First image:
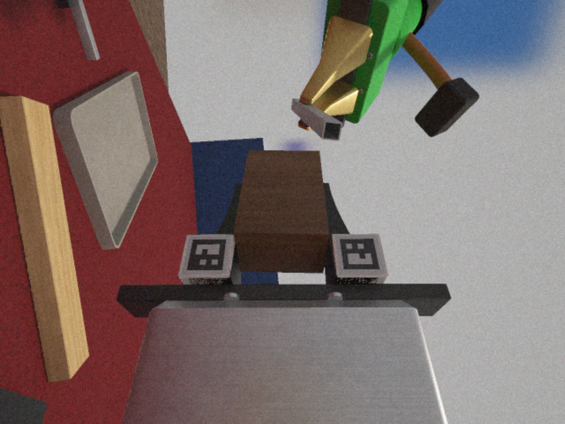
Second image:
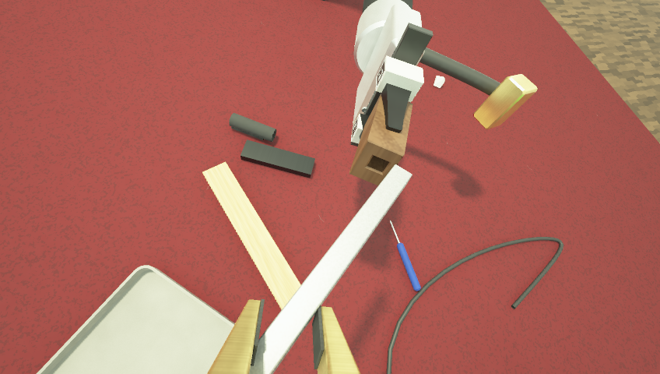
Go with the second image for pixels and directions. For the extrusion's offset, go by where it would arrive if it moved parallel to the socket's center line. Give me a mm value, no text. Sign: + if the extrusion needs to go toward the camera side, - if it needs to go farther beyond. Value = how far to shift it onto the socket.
-20.9

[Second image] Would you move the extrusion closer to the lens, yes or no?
No

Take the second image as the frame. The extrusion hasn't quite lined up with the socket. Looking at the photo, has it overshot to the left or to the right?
It has overshot to the right.

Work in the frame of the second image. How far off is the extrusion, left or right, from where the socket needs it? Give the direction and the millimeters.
13.6 mm right

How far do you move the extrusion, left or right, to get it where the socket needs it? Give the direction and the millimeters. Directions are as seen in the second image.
13.6 mm left

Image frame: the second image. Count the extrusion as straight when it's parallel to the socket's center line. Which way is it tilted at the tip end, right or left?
right

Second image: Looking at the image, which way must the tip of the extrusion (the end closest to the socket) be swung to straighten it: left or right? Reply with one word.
left

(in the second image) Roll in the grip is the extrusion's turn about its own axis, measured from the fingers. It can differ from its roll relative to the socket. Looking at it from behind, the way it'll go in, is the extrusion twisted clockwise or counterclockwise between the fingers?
counterclockwise

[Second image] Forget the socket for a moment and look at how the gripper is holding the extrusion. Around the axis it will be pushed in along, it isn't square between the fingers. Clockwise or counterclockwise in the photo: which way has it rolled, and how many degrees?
counterclockwise, 11 degrees

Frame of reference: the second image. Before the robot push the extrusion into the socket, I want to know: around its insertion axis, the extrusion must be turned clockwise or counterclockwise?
Clockwise

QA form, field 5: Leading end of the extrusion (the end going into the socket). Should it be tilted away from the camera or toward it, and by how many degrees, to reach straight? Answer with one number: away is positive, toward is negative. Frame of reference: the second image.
2°

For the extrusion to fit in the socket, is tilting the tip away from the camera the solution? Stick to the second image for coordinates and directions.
Yes

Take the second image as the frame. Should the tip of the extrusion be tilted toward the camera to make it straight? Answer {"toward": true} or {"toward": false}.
{"toward": false}
